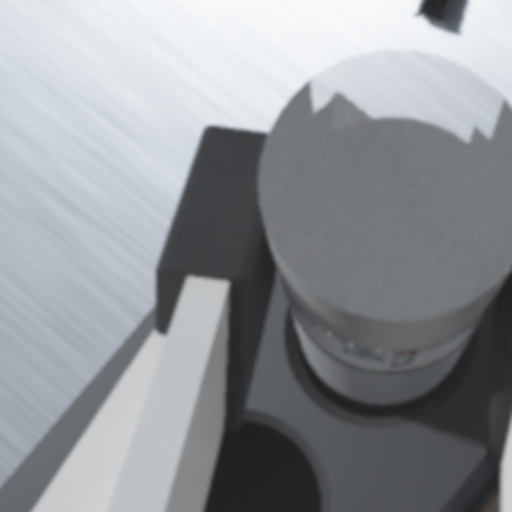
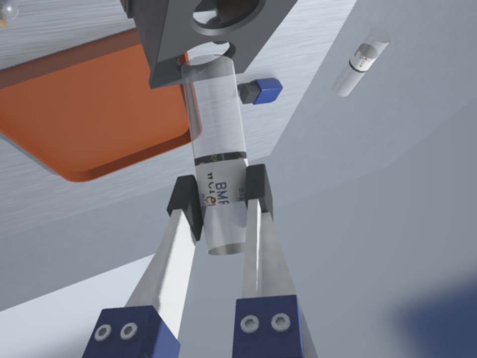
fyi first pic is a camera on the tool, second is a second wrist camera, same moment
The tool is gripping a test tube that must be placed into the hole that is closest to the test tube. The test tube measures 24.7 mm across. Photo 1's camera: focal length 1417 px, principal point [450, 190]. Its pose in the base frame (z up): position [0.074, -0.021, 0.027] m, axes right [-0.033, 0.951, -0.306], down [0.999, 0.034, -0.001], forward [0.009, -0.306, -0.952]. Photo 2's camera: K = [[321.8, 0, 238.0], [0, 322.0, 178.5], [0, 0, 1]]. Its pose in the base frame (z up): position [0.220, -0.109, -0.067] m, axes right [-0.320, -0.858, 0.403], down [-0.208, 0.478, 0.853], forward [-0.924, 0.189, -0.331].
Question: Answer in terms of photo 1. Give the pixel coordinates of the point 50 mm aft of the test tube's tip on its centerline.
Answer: [390, 259]
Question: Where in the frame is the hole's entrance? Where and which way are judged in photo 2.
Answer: [206, 58]
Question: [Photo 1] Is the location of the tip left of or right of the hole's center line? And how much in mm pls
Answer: right, 0.8 mm
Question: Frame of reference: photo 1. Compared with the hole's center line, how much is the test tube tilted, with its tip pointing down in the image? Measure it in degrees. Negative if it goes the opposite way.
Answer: -1.1
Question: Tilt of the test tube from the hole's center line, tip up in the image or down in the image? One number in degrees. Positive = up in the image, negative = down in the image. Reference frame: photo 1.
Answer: 1.1
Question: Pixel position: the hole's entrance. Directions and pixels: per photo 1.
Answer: [380, 328]
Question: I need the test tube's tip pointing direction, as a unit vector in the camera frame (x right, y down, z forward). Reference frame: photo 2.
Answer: [-0.14, -0.99, 0.01]
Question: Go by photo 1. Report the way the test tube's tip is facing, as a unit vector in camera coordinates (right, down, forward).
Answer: [-0.06, 0.23, 0.97]
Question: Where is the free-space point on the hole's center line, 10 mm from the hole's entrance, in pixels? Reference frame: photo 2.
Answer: [212, 78]
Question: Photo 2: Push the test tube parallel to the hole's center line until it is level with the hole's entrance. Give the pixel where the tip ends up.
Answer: [205, 59]
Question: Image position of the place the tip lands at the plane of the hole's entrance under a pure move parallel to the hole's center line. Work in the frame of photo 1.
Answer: [385, 323]
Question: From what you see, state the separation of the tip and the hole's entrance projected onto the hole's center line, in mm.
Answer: 2.2 mm
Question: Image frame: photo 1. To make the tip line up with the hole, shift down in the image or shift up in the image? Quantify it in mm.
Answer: down, 0.8 mm
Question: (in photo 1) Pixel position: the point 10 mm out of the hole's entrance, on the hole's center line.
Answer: [368, 318]
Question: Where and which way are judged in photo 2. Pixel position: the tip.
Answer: [207, 64]
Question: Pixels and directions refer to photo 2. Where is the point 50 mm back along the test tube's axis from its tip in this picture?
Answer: [222, 168]
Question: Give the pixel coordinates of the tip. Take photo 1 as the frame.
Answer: [382, 321]
